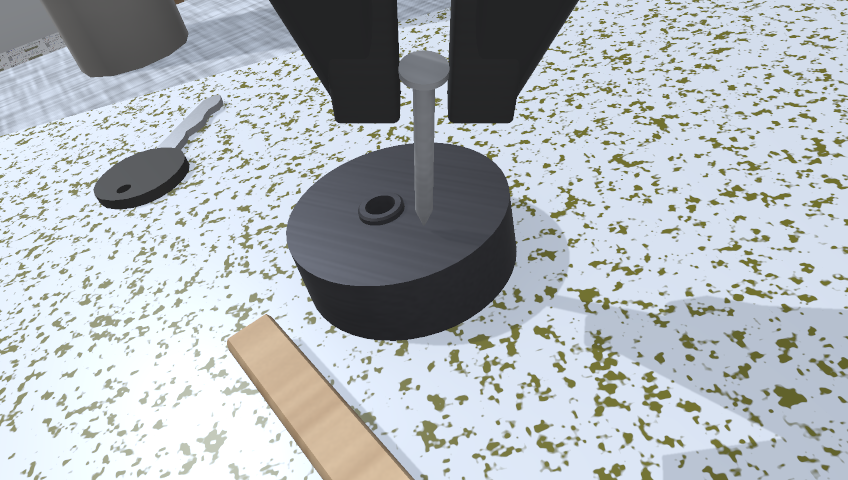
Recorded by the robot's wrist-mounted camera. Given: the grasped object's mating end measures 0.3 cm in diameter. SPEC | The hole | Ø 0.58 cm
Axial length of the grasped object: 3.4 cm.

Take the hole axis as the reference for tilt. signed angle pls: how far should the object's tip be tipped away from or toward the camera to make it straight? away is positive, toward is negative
-17°
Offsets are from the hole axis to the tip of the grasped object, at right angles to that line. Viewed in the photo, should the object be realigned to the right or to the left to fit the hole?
Left
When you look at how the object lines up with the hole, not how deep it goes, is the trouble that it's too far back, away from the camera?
No
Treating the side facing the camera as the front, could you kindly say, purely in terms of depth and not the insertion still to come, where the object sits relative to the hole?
In front of it
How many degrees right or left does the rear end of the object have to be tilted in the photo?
8° left.
